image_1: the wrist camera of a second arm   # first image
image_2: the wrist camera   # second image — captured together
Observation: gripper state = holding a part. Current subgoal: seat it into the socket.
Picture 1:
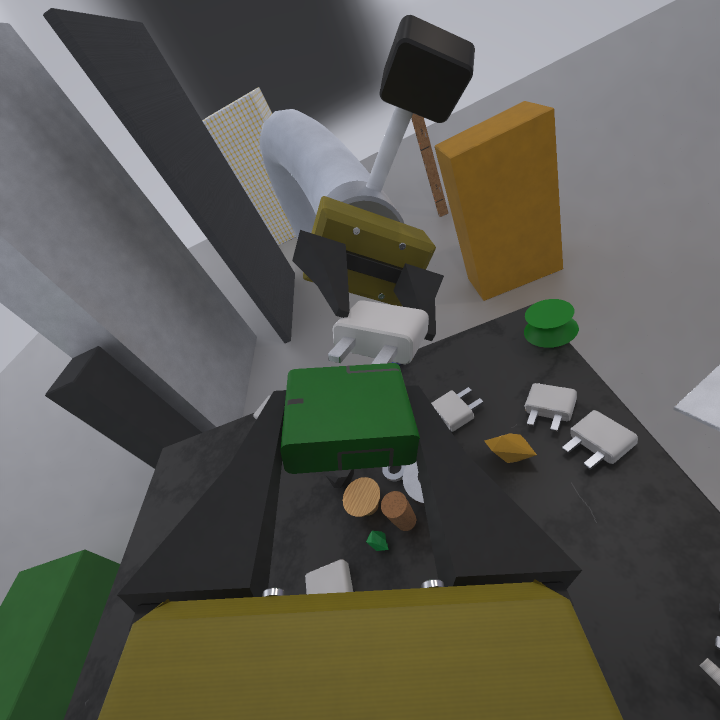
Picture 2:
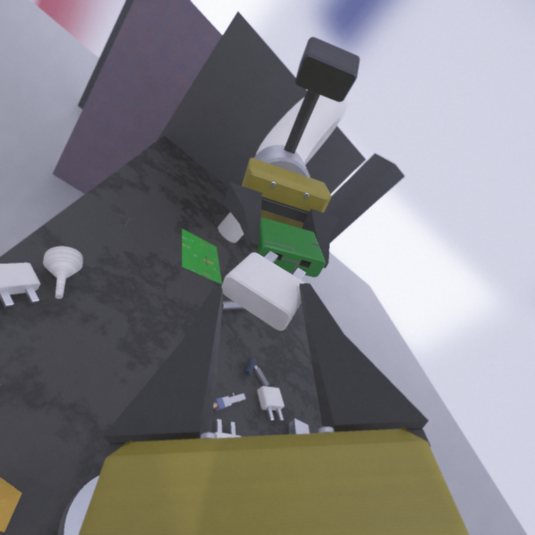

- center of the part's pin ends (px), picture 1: [355, 363]
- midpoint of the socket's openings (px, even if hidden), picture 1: [347, 375]
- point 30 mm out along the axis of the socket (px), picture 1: [343, 337]
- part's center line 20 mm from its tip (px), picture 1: [371, 342]
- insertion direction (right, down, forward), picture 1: [0.08, 0.61, -0.79]
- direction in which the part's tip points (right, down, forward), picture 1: [-0.41, 0.52, -0.75]
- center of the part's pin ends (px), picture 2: [287, 263]
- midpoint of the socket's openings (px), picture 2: [291, 260]
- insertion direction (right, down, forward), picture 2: [-0.05, -0.60, 0.80]
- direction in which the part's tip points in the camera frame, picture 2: [0.43, -0.46, 0.78]
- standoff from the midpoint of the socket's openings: 6.8 mm
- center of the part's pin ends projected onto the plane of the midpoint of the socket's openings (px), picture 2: [286, 257]
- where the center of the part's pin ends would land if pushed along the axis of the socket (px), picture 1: [356, 373]
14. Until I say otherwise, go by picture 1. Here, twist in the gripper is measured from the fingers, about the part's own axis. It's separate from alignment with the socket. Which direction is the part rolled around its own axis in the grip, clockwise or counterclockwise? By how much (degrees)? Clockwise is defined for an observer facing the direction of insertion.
23° clockwise
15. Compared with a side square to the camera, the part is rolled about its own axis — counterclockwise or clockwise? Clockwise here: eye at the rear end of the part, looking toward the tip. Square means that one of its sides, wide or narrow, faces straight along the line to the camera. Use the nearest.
clockwise
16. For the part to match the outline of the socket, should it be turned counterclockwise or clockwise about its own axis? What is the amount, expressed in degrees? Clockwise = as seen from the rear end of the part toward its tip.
2° counterclockwise
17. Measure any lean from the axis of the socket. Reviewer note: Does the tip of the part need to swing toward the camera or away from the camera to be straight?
The tip needs to swing 6° away from the camera.
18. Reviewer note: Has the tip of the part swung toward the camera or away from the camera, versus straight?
The tip has swung 6° toward the camera.
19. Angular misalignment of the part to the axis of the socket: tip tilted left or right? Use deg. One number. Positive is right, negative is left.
-28
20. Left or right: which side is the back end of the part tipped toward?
Right
